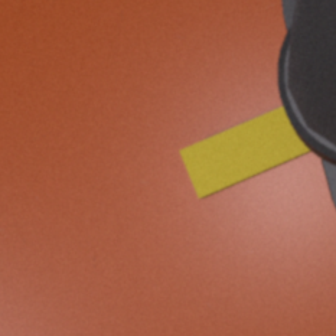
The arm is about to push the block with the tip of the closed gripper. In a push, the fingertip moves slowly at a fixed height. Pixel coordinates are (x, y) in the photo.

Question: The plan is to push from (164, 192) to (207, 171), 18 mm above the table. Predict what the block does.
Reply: It slides along with almost no turn.
